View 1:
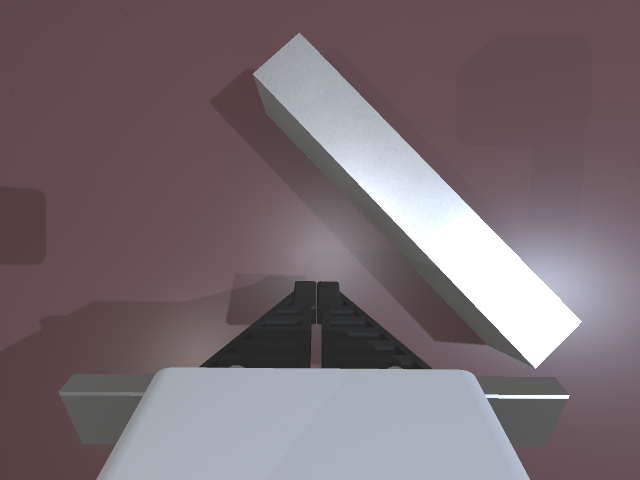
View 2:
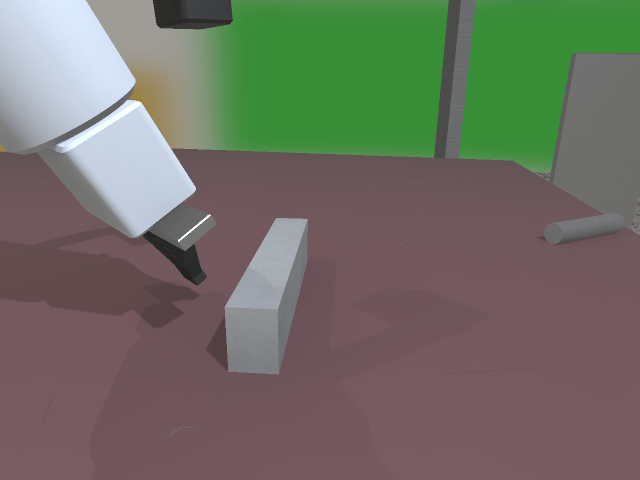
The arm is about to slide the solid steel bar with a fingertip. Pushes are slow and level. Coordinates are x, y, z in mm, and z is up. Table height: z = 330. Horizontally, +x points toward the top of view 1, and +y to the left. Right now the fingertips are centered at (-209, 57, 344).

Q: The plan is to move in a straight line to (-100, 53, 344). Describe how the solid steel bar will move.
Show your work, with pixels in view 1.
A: The push goes from (316, 289) to (327, 17).
In view 1, it goes mostly up.
The center of mass is at (402, 203).
The push's line passes left of the center of mass.
Pushing up, left of the center of mass, turns it clockwise.
Answer: It slides, and turns clockwise by about 25° (seen from above).

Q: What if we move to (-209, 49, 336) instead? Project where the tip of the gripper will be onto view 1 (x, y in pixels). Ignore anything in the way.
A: (337, 287)
